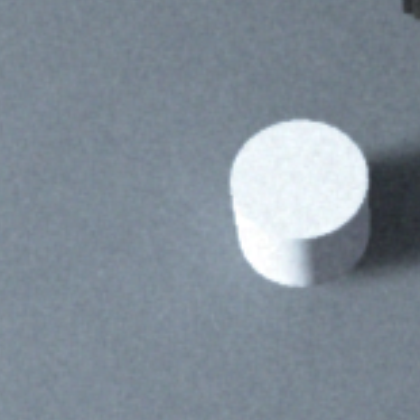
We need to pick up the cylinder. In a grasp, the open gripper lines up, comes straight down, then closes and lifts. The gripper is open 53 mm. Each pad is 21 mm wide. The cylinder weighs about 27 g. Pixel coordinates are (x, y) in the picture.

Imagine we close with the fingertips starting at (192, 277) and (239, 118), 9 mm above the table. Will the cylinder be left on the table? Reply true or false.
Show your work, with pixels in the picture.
Way in: clear.
The fingers overlap it by 19 mm from their tips.
They meet a corner or a slope.
That's too steep for friction to hold.
Answer: true
